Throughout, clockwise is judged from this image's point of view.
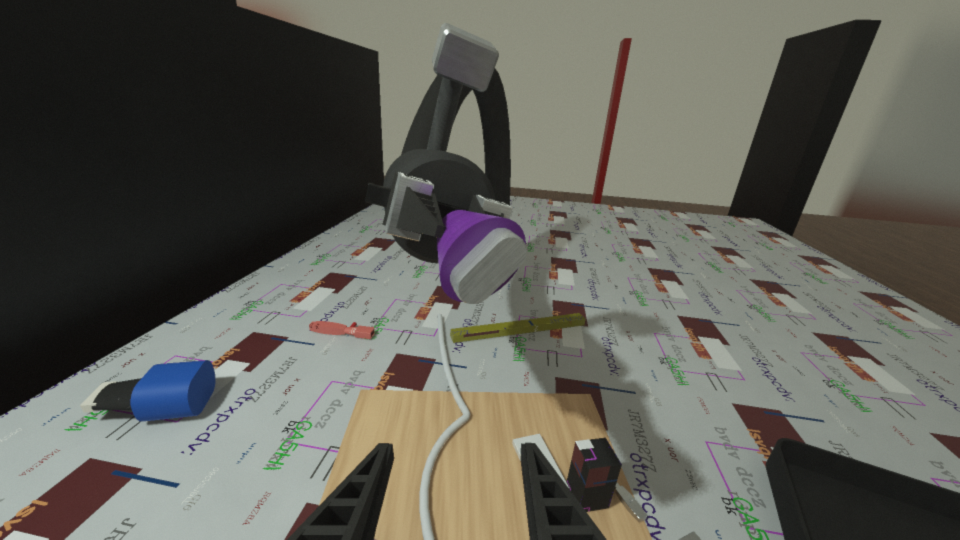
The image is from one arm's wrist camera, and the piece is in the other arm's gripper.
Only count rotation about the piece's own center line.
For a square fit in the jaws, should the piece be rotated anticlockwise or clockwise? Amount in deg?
30.1° anticlockwise

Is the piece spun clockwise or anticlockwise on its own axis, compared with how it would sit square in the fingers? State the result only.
clockwise
